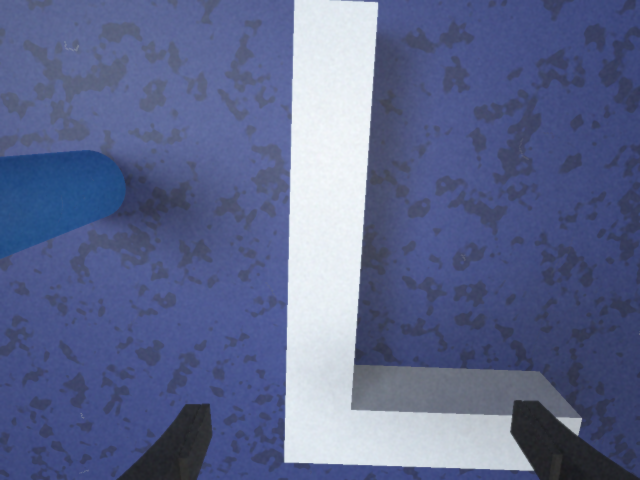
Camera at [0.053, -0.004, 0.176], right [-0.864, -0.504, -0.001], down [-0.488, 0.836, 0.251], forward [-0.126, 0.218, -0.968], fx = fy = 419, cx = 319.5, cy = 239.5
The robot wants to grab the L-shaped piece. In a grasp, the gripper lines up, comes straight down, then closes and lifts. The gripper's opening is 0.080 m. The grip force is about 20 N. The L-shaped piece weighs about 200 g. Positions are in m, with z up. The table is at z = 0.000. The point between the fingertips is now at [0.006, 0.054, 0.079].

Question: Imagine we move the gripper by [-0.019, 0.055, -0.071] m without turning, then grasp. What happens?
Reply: A finger hits the L-shaped piece on the way in.

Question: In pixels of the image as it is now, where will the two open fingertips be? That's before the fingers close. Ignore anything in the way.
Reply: [233, 423] and [405, 421]

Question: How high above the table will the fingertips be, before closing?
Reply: 0.009 m
